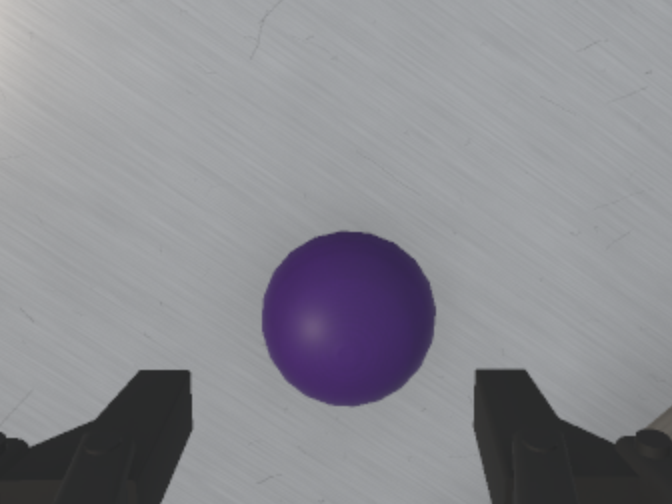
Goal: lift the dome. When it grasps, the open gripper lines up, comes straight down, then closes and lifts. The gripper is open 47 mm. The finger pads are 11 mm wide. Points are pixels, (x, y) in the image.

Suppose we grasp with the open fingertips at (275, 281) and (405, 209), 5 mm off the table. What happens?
A finger hits the dome on the way in.
